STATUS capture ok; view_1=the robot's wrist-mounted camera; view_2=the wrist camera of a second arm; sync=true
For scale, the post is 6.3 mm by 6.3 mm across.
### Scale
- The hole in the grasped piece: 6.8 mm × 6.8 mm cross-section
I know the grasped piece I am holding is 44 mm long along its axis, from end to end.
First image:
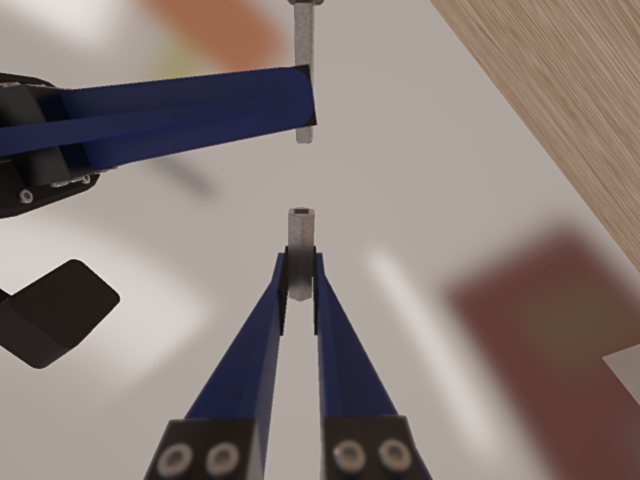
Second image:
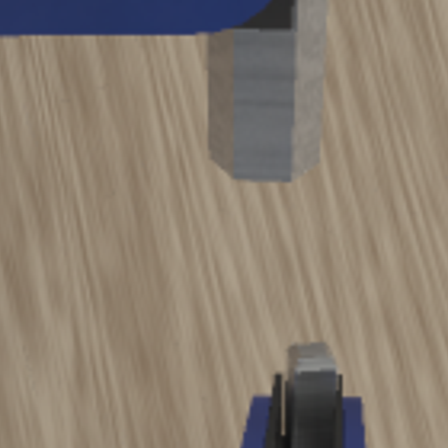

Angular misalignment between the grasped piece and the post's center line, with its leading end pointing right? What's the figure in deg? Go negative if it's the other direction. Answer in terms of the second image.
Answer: 0
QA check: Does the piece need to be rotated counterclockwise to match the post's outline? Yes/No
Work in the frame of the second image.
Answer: Yes
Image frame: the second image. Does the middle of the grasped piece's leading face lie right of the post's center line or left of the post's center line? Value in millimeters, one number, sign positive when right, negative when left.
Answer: -7.0
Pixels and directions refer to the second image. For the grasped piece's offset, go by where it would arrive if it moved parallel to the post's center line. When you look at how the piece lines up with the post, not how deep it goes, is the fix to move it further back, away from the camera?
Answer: Yes
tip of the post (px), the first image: [304, 143]
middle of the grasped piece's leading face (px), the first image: [301, 211]
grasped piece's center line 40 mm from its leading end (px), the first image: [300, 287]
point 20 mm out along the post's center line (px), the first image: [304, 189]
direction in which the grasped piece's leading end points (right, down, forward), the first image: [0.04, -0.90, -0.42]
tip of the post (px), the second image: [312, 350]
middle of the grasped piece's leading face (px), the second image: [264, 162]
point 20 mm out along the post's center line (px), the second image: [318, 220]
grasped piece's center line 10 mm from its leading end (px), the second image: [265, 82]
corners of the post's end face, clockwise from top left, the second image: [290, 341], [326, 339], [334, 359], [297, 362]
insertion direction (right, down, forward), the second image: [-0.06, 0.82, 0.57]
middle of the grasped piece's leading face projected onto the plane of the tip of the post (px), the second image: [262, 354]
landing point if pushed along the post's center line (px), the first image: [301, 145]
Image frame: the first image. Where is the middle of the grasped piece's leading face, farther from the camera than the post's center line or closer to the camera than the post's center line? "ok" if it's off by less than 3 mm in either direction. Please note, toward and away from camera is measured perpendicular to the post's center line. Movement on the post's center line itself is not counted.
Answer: closer
